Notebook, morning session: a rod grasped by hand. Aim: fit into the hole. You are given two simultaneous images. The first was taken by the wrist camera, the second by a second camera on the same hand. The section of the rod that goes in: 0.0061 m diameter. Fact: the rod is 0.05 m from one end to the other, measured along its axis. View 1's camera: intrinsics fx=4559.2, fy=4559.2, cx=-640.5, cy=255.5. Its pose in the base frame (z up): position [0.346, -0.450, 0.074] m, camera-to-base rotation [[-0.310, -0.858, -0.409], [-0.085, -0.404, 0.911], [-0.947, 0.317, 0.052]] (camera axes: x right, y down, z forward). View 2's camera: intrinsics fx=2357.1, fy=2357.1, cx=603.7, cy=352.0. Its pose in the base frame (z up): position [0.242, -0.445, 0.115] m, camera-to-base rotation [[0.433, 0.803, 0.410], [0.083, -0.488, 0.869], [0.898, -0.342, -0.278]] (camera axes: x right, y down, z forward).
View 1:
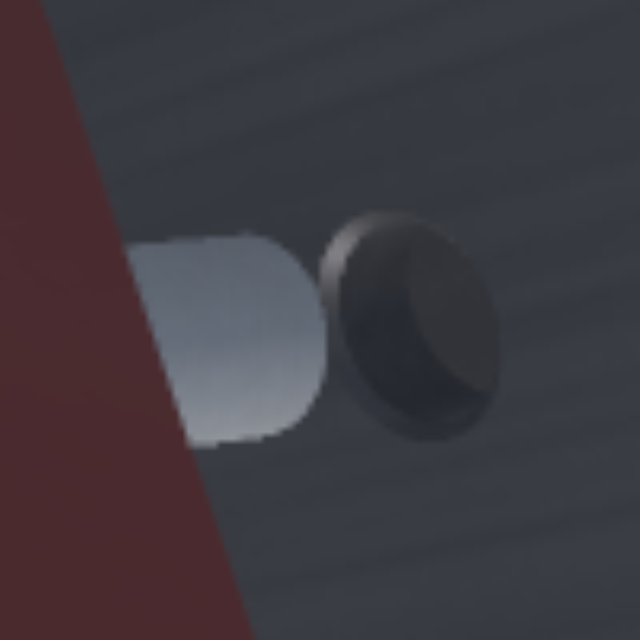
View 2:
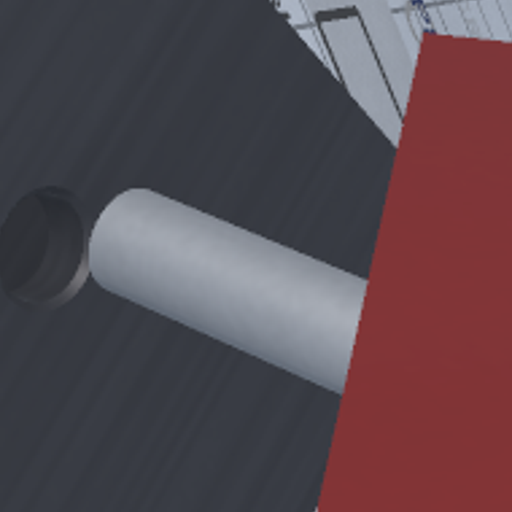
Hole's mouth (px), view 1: (407, 326)
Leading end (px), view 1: (249, 336)
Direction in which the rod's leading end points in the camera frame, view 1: [0.80, -0.07, 0.59]
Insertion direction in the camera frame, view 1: [0.80, -0.25, 0.54]
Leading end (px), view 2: (127, 239)
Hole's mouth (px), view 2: (46, 249)
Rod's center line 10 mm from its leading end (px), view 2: (262, 297)
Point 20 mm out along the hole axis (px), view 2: (303, 313)
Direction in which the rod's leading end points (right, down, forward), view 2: [-0.82, -0.34, 0.47]
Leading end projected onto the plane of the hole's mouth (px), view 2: (79, 228)
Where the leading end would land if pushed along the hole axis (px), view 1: (342, 301)

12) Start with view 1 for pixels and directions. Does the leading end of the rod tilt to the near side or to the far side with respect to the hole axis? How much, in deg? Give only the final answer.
5° to the far side

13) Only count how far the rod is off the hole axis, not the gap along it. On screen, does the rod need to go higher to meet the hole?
No

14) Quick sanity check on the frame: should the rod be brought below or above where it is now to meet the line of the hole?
Below

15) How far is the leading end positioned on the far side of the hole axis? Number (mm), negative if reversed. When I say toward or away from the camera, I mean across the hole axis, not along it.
2.2

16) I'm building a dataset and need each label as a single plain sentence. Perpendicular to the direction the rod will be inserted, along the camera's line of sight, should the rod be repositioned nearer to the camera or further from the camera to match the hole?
It should be repositioned nearer to the camera.

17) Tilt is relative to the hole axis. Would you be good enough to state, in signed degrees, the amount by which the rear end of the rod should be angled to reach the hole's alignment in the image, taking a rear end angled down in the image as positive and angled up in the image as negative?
+9°

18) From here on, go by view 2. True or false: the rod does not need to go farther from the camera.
True

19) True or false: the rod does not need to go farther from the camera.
True
